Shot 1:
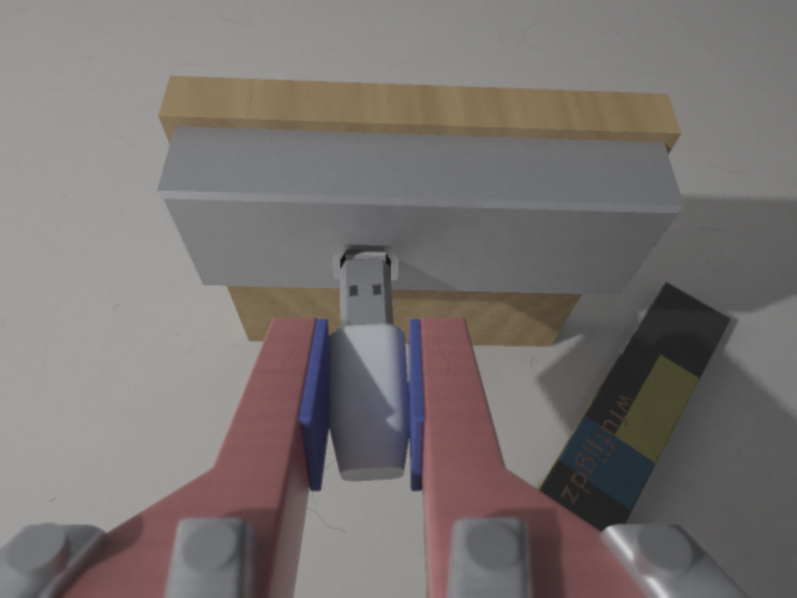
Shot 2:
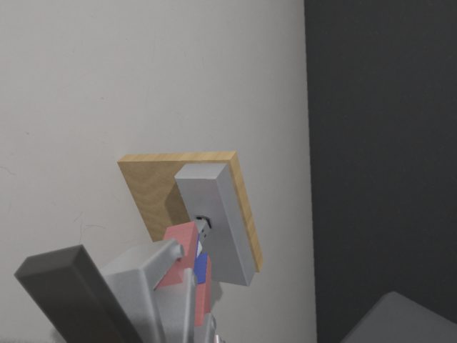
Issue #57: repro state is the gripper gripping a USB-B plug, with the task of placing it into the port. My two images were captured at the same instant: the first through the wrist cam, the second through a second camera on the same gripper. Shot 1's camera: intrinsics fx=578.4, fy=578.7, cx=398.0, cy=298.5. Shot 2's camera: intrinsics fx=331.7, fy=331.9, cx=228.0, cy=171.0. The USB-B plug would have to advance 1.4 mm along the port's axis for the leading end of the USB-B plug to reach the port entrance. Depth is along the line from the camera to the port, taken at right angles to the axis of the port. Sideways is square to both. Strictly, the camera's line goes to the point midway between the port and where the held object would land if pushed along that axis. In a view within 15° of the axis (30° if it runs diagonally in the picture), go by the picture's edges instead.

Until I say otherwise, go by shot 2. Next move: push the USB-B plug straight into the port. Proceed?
No. Tilt the USB-B plug's rear end 4 degrees closer to the camera, pivoting on its tip. Turn it 3 degrees clockwise, as seen from its rear end. Then push it straight in.
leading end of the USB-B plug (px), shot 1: (365, 270)
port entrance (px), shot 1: (365, 262)
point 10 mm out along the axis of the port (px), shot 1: (363, 317)
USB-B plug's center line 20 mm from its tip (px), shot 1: (369, 389)
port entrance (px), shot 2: (204, 223)
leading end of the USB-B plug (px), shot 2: (202, 225)
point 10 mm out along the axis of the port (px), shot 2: (195, 236)
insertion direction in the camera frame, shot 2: [0.38, -0.52, 0.76]
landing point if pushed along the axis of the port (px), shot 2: (204, 223)
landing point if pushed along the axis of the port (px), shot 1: (365, 262)
